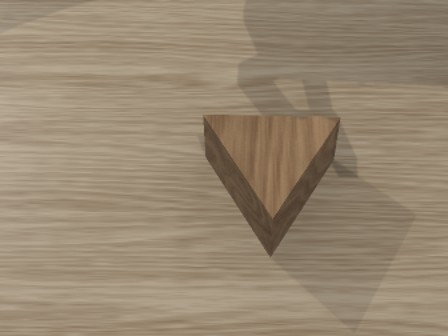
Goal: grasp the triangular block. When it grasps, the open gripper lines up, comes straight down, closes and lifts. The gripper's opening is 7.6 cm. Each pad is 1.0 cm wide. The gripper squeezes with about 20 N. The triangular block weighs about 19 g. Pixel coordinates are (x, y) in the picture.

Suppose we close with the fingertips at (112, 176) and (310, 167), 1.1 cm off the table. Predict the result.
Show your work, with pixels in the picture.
Way in: a finger hits the triangular block at (329, 133).
Answer: A finger hits the triangular block on the way in.
